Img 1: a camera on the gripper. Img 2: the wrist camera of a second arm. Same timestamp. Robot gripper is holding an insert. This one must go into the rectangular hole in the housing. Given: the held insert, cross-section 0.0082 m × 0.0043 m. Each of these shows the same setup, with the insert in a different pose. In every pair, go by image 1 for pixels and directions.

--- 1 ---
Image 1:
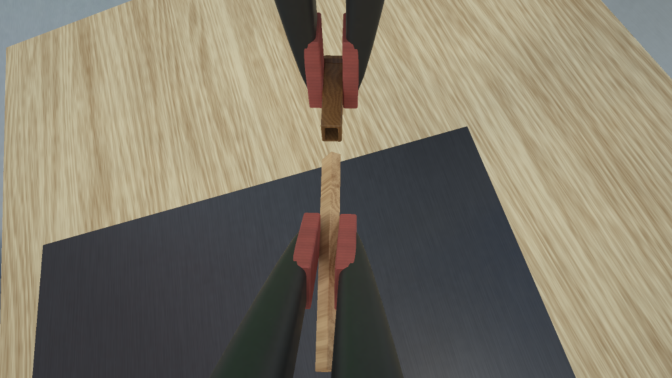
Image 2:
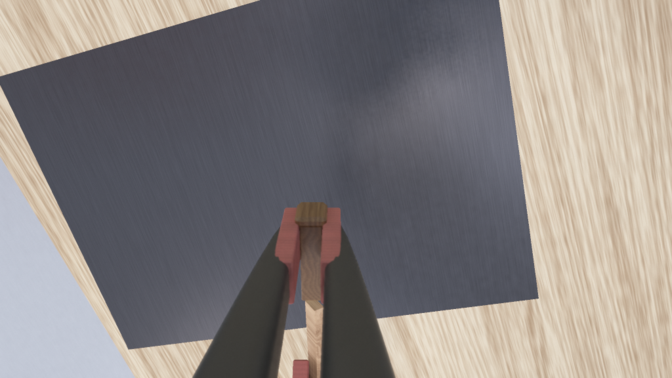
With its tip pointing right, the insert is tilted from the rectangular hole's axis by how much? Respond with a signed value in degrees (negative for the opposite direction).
-1
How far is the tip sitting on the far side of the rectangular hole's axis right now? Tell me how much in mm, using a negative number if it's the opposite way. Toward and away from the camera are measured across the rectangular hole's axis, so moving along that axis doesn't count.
4
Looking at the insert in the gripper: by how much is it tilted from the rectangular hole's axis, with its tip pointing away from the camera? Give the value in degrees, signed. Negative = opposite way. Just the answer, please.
0
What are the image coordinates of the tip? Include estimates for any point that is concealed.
[331, 157]

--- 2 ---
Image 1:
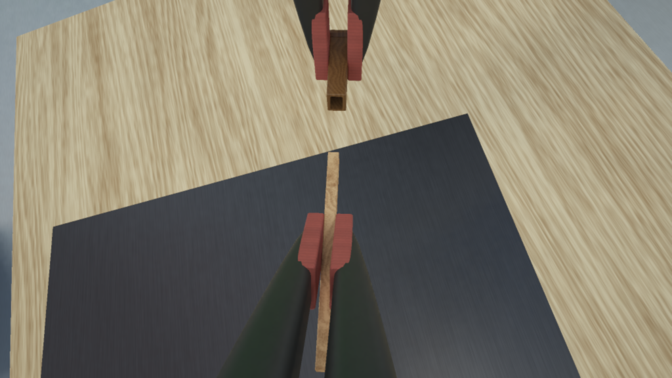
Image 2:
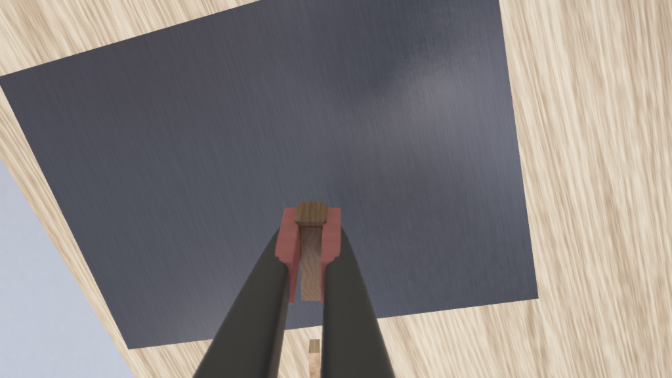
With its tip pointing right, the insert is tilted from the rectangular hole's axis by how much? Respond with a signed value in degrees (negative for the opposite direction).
0
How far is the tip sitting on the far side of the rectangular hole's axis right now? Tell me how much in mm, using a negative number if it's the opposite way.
0
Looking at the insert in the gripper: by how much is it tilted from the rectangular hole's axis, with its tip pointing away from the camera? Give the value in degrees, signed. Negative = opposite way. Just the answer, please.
0
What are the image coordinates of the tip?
[333, 157]

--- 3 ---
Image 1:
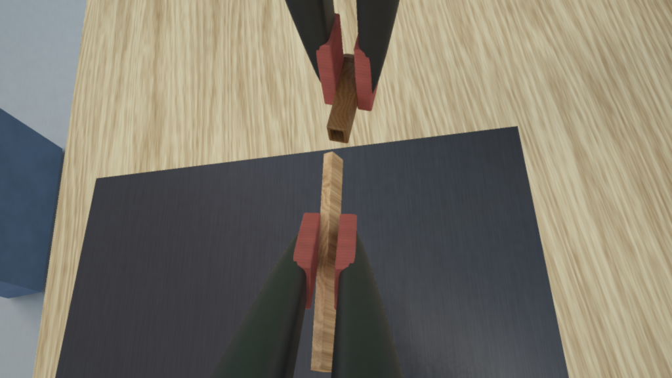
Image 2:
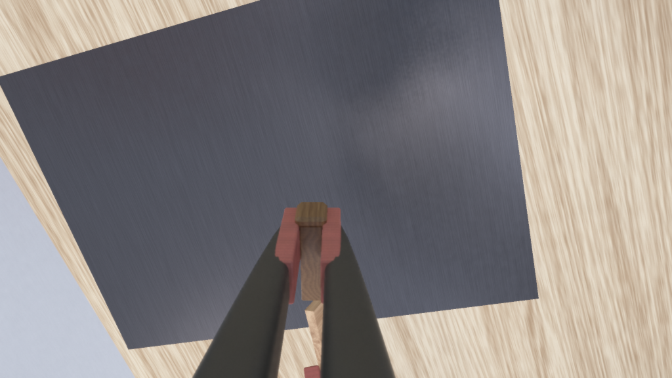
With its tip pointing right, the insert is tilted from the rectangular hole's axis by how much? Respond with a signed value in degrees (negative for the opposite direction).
-10
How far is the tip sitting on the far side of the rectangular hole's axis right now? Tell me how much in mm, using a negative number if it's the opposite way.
3
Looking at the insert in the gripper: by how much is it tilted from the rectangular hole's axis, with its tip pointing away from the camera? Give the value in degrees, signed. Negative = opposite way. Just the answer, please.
6
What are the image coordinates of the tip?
[333, 157]

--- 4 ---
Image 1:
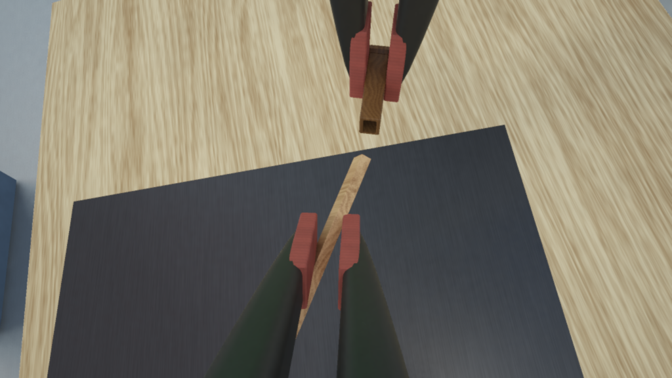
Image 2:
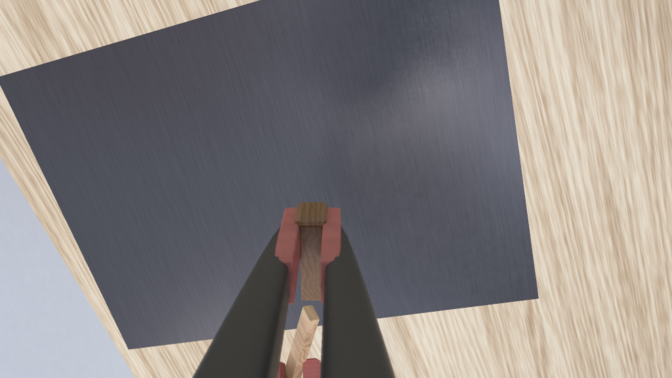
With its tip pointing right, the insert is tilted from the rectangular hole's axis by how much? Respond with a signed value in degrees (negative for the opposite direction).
14
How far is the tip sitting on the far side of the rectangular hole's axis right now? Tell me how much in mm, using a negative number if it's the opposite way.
4
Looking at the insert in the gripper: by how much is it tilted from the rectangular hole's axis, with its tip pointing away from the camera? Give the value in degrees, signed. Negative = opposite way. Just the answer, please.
-6
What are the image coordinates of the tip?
[362, 158]

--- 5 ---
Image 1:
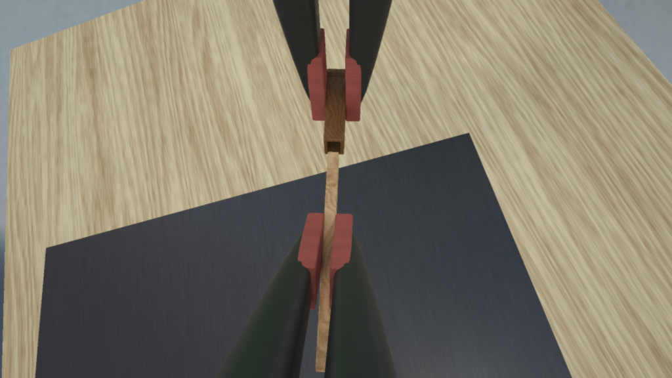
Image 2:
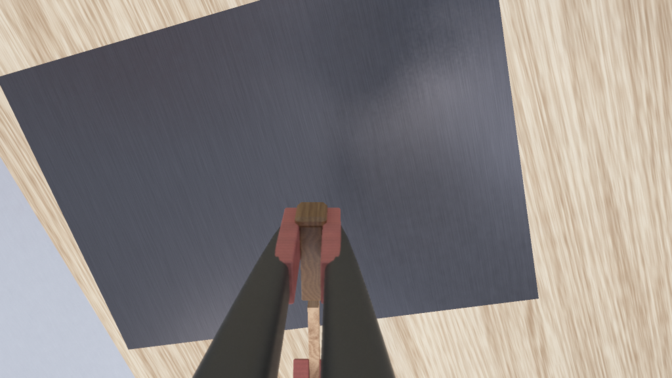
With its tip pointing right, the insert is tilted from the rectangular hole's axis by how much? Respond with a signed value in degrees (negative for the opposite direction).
0
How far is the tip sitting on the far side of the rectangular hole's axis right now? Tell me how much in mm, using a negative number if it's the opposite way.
0
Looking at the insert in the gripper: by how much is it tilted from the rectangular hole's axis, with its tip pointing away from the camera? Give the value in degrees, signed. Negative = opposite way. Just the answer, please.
0
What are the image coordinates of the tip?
[333, 157]

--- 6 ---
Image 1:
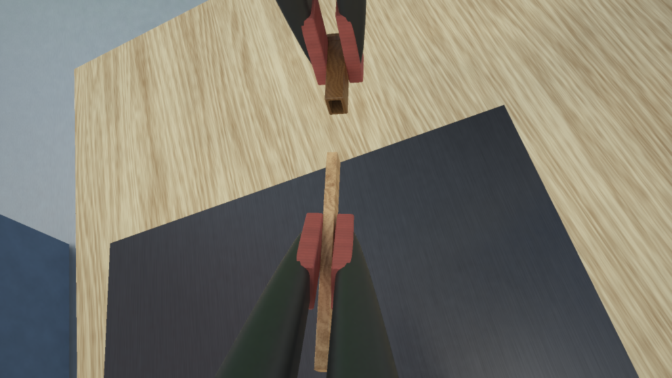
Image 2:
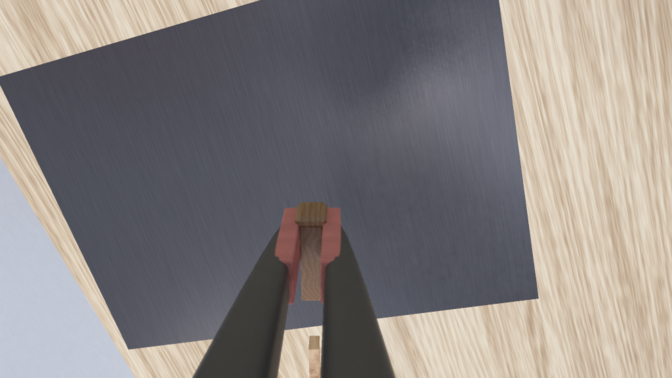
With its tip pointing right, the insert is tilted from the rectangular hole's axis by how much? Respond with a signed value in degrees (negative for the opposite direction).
0
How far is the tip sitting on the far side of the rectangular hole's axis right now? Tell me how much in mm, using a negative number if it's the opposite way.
0
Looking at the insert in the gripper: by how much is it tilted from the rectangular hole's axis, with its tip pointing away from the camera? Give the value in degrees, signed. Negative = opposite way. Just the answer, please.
0
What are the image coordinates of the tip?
[333, 157]
